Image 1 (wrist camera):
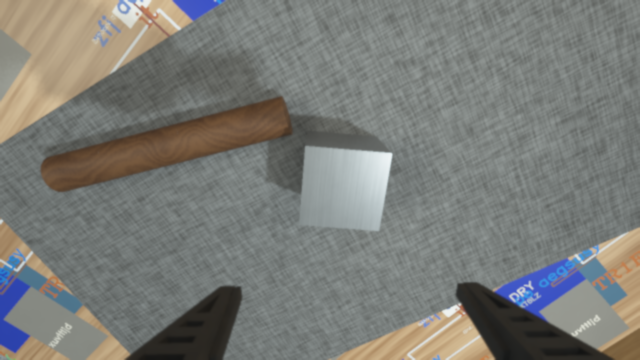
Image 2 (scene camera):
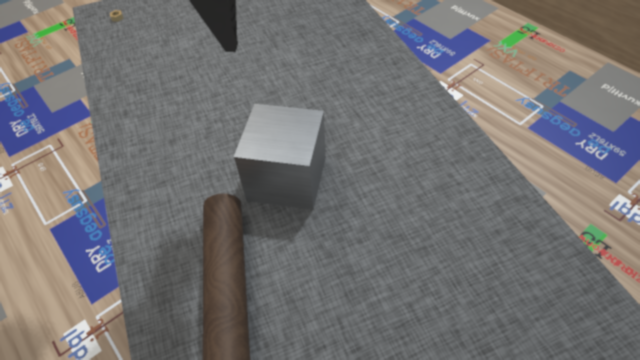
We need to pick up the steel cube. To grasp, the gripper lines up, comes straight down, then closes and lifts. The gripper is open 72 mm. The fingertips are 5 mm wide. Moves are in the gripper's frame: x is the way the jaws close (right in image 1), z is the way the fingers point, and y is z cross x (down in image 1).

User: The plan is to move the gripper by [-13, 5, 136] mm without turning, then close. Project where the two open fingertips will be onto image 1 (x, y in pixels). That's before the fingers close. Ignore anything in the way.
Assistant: [264, 178] and [361, 177]

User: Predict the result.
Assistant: A finger hits the steel cube on the way in.

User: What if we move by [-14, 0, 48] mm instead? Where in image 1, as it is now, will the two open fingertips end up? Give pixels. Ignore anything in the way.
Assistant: [235, 226] and [386, 225]

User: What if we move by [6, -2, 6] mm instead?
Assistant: [264, 274] and [467, 271]

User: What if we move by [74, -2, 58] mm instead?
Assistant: [412, 212] and [553, 210]

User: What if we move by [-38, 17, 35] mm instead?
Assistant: [178, 274] and [337, 271]

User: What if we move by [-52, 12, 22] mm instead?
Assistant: [129, 283] and [305, 280]

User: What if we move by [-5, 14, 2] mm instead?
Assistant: [233, 322] and [436, 319]

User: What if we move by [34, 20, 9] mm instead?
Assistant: [340, 318] and [527, 315]

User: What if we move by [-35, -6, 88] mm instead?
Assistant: [213, 186] and [336, 185]
